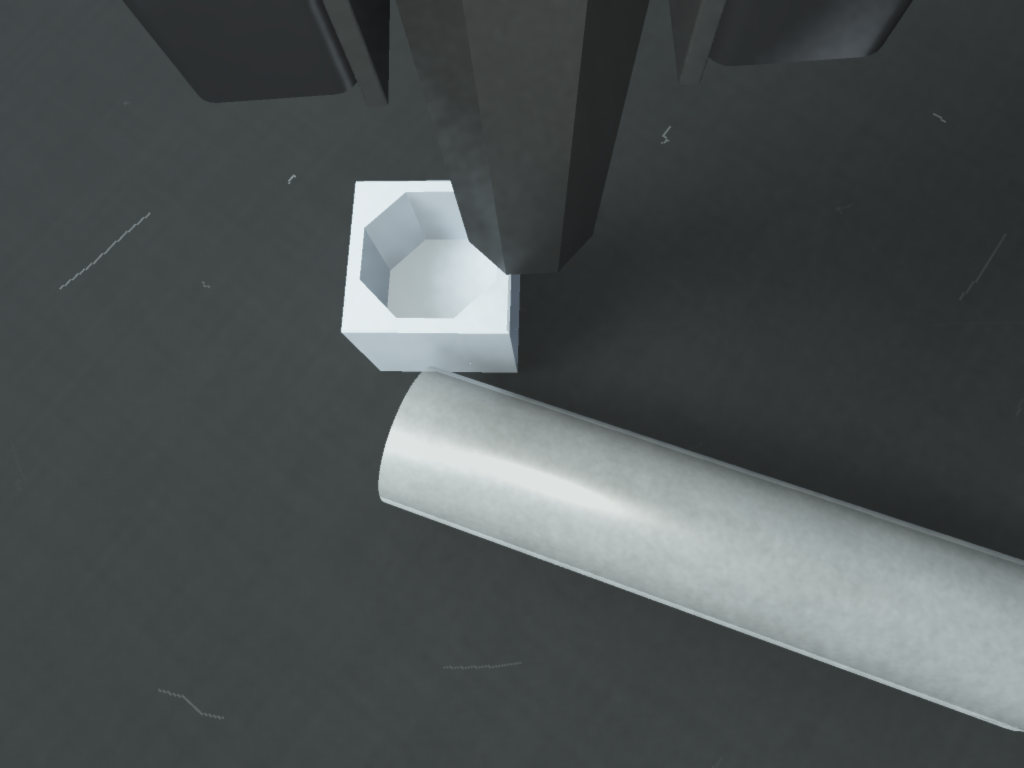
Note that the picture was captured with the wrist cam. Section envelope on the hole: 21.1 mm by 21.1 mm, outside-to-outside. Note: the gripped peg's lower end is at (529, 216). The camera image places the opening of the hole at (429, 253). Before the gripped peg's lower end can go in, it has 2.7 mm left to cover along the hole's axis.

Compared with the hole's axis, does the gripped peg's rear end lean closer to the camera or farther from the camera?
closer

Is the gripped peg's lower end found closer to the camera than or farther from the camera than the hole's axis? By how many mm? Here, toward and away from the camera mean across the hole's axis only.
farther, 0.7 mm

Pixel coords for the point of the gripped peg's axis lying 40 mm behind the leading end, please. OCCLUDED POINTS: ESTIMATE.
(524, 33)

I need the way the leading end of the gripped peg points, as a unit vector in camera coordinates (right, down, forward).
[0.04, 0.12, 0.99]

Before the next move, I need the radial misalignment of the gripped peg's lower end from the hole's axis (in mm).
16.2 mm
